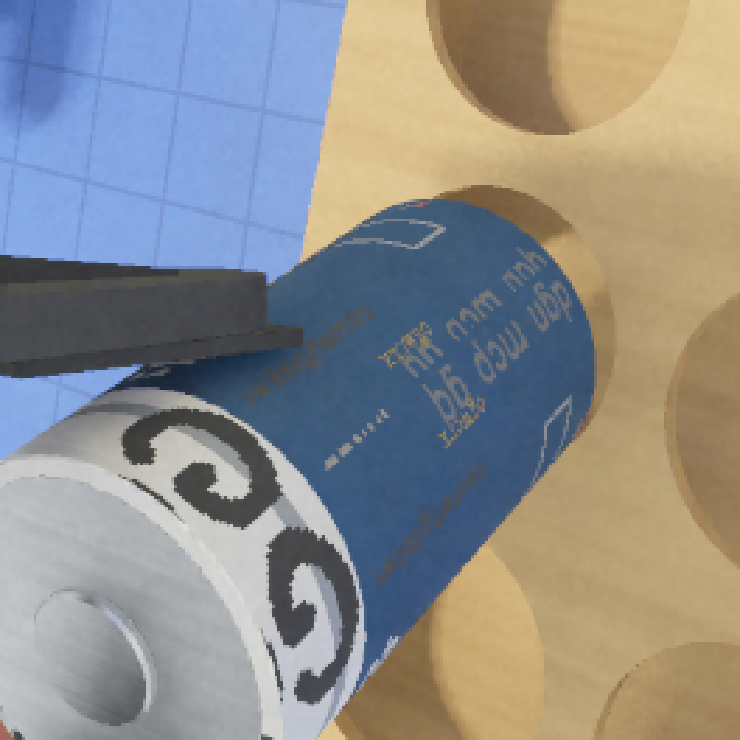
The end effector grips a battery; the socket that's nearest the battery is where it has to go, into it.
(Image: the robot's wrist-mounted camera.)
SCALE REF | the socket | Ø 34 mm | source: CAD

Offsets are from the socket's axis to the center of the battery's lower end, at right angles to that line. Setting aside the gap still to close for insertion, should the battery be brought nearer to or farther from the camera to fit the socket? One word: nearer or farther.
farther

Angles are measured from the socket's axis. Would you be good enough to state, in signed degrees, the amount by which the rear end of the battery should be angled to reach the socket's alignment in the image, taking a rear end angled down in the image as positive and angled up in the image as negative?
-17°

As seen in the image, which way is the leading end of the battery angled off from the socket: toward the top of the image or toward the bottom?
top

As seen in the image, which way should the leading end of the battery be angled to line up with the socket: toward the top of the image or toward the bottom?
bottom

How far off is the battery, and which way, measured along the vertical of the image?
0.6 mm toward the bottom

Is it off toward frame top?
No

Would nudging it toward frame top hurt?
No
